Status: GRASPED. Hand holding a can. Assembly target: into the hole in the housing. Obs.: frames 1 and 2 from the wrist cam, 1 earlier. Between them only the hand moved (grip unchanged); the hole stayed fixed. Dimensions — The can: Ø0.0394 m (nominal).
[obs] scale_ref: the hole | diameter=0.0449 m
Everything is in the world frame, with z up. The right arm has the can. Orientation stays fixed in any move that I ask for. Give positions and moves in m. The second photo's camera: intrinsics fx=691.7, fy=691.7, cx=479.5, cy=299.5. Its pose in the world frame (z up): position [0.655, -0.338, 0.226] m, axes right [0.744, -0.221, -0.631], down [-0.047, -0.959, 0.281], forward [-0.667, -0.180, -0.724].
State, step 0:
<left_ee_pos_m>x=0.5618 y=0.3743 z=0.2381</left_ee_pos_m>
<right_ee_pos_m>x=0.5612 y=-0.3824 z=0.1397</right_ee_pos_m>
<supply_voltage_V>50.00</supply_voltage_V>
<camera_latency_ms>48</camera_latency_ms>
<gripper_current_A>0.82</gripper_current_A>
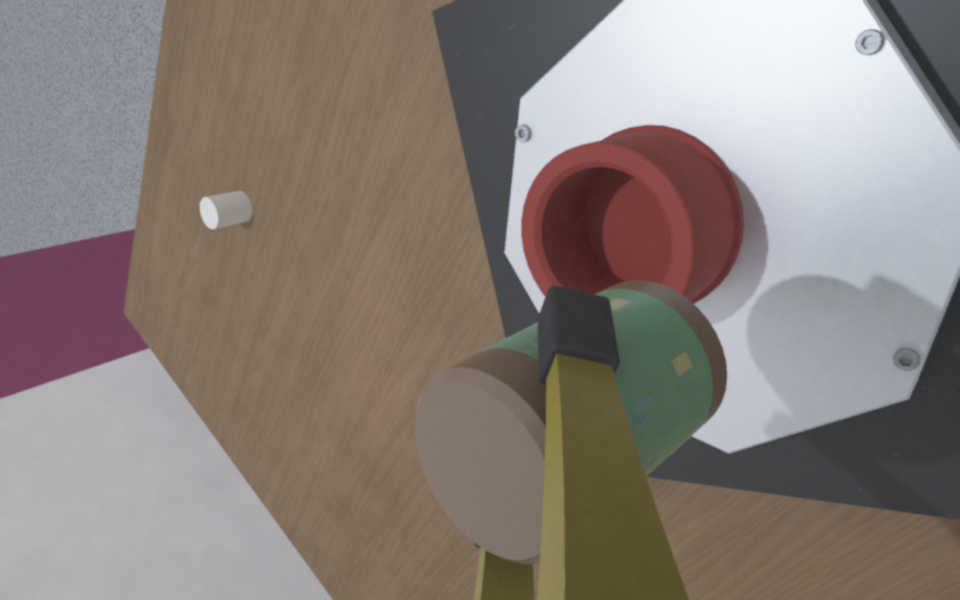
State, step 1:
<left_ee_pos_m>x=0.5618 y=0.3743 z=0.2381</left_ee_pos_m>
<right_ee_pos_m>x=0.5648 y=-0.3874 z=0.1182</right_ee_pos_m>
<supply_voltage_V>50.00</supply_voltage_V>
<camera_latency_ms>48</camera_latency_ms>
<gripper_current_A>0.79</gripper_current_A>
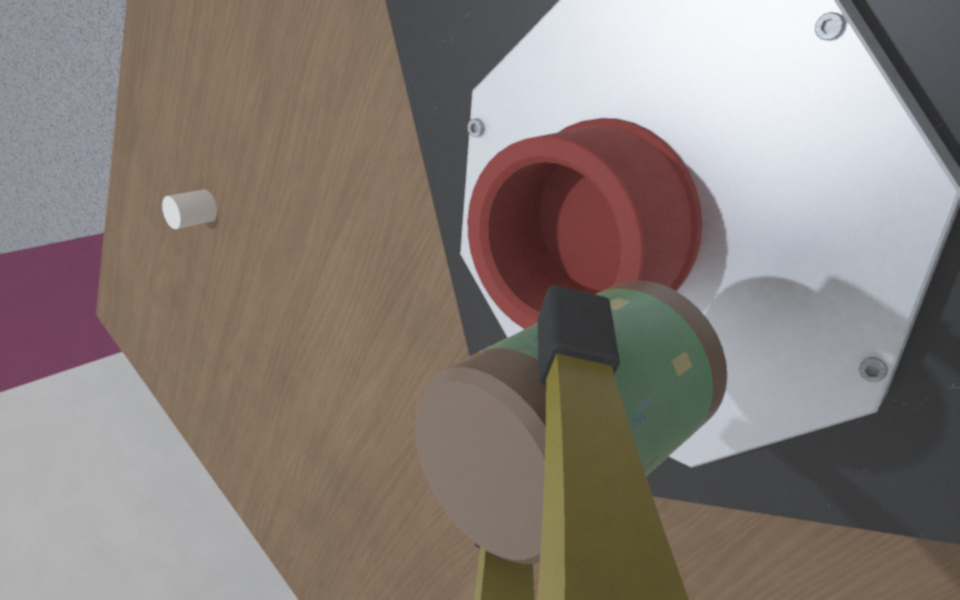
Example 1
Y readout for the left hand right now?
0.3743
